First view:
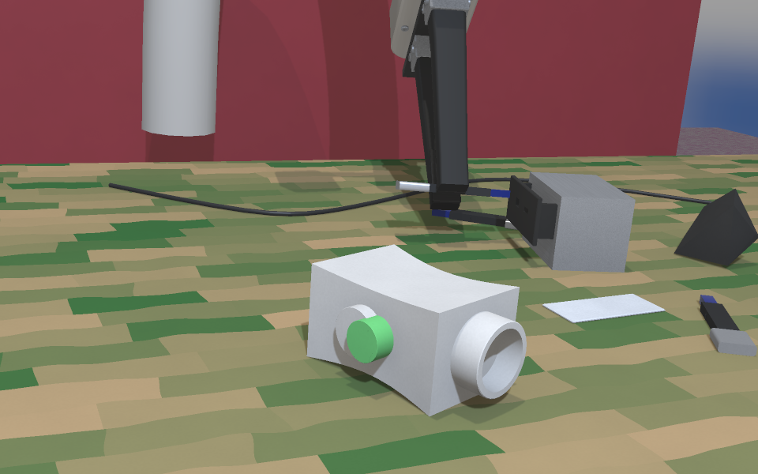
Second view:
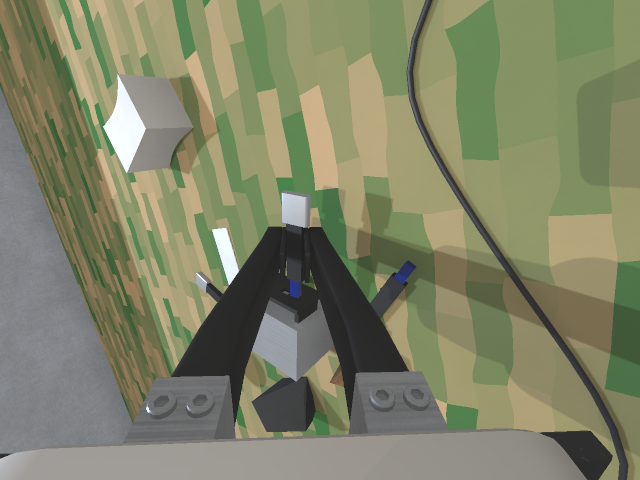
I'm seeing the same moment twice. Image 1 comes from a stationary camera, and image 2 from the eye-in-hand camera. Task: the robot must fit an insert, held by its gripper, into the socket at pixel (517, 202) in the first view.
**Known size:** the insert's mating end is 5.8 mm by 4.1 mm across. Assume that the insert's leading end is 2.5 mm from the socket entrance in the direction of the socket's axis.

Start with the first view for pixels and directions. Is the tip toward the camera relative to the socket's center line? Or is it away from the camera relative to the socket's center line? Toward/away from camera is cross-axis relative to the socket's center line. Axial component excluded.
away
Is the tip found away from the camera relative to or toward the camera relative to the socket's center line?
away
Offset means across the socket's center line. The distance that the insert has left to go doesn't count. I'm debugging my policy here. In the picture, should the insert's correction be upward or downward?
Downward
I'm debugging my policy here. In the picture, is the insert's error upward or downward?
Upward
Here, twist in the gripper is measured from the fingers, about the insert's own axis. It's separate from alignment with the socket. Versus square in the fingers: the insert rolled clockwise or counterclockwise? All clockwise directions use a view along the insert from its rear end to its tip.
clockwise
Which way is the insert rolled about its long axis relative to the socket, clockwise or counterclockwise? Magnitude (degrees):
Can't tell exactly from this view: probably between 6 degrees clockwise and 22 degrees counterclockwise. A closer look or another angle would help.
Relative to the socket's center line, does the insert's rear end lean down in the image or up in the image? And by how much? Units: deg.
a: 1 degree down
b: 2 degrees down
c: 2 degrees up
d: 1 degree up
c
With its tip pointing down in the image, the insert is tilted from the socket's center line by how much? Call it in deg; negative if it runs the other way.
2
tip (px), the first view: [508, 194]
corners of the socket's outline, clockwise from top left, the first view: [516, 196], [519, 199], [518, 207], [515, 205]
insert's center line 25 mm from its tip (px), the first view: [466, 190]
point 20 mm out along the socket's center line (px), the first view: [482, 200]
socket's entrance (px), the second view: [286, 291]
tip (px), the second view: [295, 295]
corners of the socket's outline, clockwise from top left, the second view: [279, 290], [284, 287], [292, 291], [287, 294]
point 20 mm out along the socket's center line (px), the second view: [285, 263]
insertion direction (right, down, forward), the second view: [-0.04, 0.91, 0.40]
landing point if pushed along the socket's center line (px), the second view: [295, 298]
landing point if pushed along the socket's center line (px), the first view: [513, 194]
